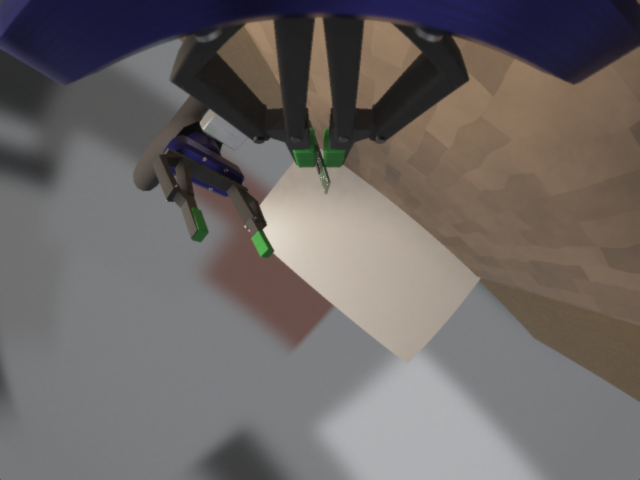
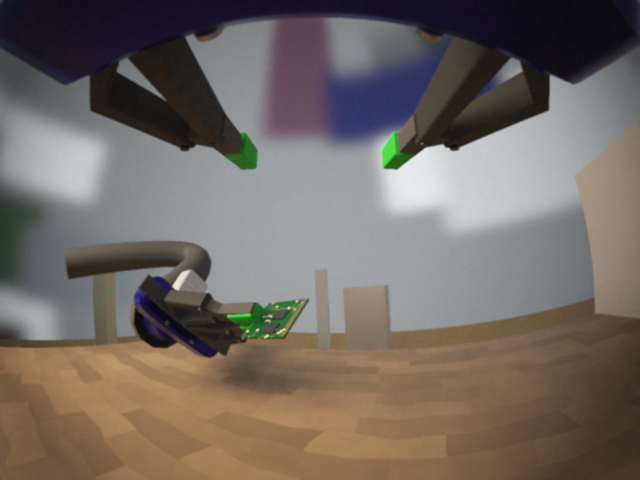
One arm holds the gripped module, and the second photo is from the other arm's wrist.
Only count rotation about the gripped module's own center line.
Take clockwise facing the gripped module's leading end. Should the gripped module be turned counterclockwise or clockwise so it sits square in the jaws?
counterclockwise
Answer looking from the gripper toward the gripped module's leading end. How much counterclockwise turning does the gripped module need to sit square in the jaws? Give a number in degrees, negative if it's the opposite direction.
-17
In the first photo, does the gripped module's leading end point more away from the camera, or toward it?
away
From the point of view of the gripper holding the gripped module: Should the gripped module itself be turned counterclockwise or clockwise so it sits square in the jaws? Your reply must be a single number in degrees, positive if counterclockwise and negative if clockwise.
-17
